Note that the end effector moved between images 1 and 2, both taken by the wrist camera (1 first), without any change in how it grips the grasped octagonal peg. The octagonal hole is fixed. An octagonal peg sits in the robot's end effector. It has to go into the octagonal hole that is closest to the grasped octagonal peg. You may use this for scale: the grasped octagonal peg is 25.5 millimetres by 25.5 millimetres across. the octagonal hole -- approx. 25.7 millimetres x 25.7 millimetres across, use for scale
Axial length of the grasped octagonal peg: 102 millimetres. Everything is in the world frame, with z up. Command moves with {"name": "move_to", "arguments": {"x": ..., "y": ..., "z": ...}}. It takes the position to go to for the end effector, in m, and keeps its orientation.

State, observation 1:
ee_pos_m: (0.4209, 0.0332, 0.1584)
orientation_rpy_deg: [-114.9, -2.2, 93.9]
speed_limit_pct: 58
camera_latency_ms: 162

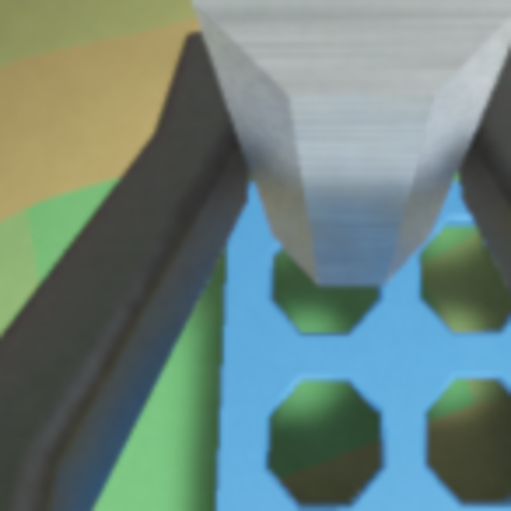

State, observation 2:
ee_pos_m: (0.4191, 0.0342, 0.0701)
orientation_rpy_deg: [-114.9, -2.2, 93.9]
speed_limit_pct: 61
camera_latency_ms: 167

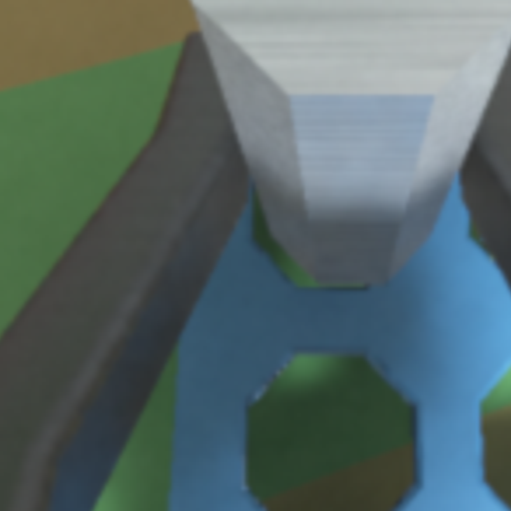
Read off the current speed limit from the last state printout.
61%

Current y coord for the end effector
0.0342

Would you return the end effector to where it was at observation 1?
{"name": "move_to", "arguments": {"x": 0.4209, "y": 0.0332, "z": 0.1584}}

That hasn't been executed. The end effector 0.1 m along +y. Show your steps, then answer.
Now at (0.4191, 0.0342, 0.0701)
Move by (0.0000, 0.1000, 0.0000)
x: 0.4191 + 0.0000 = 0.4191
y: 0.0342 + 0.1000 = 0.1342
z: 0.0701 + 0.0000 = 0.0701
So: {"name": "move_to", "arguments": {"x": 0.4191, "y": 0.1342, "z": 0.0701}}
